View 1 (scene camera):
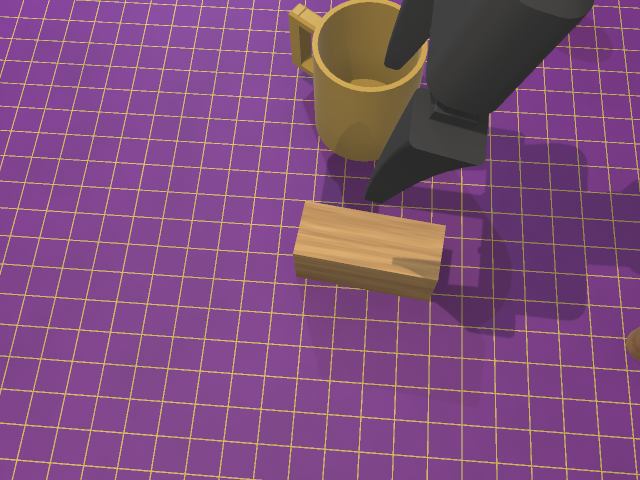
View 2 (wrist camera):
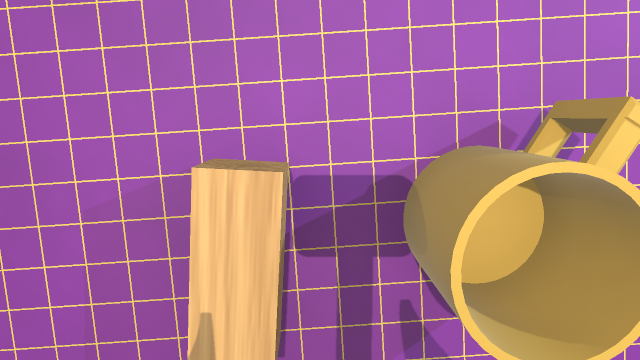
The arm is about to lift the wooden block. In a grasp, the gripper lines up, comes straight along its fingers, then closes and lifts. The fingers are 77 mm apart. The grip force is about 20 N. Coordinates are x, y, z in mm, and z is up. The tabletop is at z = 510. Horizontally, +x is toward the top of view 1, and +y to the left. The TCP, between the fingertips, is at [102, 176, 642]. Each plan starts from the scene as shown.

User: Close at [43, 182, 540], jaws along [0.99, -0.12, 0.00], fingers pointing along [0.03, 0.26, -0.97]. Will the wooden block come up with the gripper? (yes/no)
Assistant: no

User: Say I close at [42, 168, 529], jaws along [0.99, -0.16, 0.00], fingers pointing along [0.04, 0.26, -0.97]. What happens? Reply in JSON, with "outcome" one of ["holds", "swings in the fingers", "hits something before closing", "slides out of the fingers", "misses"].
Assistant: {"outcome": "hits something before closing"}

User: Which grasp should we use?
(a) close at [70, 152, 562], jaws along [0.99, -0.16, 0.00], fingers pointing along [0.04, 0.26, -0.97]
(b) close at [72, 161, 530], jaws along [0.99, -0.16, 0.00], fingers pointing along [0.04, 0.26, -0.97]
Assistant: (b)

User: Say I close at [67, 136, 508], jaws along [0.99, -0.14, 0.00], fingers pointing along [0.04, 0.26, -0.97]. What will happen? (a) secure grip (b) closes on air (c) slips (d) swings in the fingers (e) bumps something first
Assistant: e

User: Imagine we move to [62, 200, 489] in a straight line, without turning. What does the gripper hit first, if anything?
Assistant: The table
